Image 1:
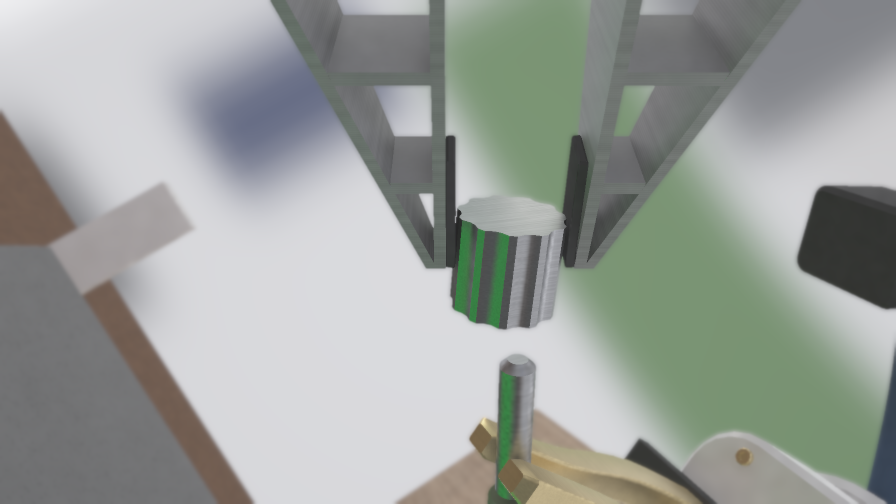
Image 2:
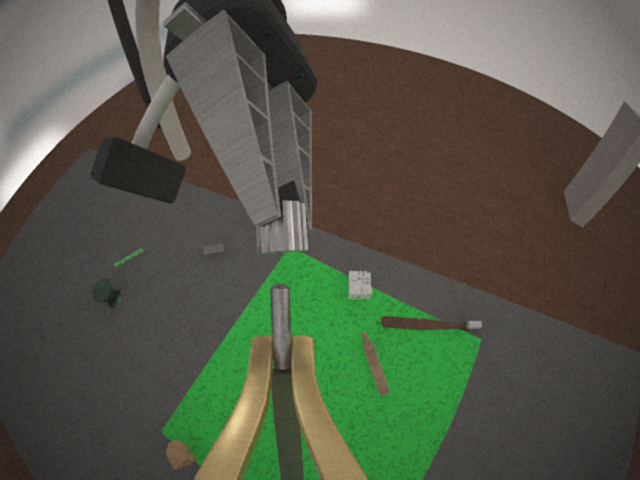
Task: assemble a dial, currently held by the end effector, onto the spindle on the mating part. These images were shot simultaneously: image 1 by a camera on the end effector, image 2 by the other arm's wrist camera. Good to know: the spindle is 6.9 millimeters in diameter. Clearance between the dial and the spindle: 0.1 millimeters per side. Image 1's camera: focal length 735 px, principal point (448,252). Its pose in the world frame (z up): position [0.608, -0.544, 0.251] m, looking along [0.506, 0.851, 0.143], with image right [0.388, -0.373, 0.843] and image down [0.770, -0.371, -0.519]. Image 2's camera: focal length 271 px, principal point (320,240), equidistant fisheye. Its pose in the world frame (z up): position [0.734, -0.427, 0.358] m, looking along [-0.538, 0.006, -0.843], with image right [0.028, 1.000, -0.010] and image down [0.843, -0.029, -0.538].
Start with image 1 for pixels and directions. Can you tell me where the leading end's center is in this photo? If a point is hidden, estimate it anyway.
(502,302)
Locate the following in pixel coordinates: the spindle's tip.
(517,358)
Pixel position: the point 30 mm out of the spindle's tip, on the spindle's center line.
(524,205)
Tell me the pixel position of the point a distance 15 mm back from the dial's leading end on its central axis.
(511,224)
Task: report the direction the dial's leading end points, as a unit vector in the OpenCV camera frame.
[-0.07, 0.91, 0.41]
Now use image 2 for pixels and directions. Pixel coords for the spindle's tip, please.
(279,284)
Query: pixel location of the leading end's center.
(283,251)
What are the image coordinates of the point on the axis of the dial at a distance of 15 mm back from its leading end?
(281,211)
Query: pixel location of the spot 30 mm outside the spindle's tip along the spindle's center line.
(279,201)
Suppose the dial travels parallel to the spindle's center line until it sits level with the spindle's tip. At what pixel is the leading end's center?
(283,283)
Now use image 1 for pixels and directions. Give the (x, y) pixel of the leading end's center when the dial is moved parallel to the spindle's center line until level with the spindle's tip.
(500,359)
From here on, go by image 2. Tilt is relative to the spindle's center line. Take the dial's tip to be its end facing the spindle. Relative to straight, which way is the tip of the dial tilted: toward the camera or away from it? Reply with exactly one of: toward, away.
away
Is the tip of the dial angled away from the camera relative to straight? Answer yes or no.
yes
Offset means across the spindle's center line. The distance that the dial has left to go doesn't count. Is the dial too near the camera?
No
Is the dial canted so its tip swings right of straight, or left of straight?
Right
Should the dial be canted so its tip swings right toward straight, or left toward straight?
Left
